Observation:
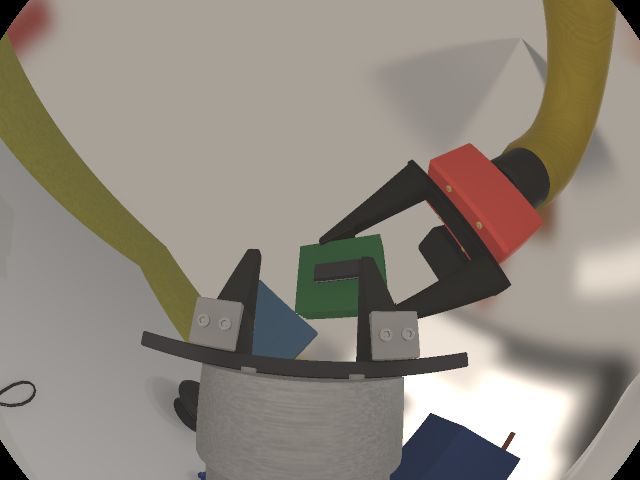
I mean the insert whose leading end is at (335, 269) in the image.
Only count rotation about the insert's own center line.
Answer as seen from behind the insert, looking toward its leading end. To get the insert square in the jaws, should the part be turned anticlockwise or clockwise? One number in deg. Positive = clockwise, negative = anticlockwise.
23
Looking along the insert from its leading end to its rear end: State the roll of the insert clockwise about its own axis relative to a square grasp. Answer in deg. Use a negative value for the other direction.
23
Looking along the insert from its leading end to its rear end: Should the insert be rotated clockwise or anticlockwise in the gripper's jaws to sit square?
Anticlockwise
